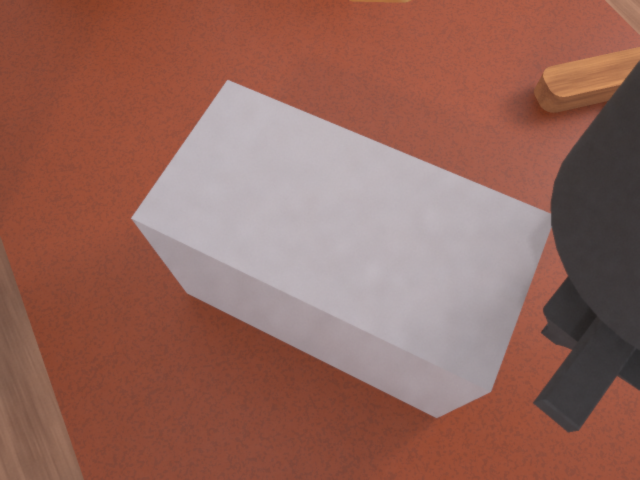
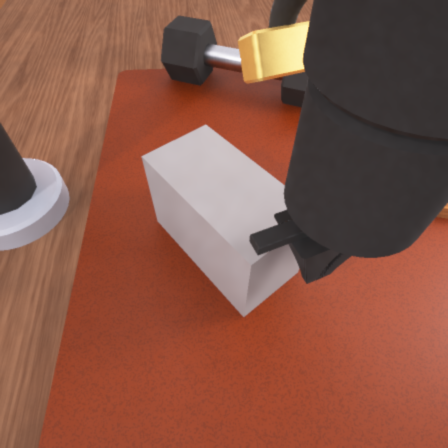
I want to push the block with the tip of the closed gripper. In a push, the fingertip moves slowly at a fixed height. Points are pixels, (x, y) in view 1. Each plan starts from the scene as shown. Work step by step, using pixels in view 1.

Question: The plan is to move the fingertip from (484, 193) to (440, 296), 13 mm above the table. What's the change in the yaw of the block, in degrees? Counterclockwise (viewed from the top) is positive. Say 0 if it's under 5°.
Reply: Center of mass: (339, 261)
Looking along the push, its line passes 38 mm left of the center of mass.
Pushing on the left turns it clockwise.
Answer: -37

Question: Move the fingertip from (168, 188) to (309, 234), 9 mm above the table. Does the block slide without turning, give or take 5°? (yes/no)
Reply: Center of mass: (339, 261)
Looking along the push, its line passes 17 mm left of the center of mass.
Pushing on the left turns it clockwise.
Answer: no

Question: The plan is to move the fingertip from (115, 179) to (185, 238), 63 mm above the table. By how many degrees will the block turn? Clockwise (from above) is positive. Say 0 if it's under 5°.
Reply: Center of mass: (339, 261)
Looking along the push, its line passes 33 mm right of the center of mass.
Pushing on the right turns it counterclockwise.
Answer: -7
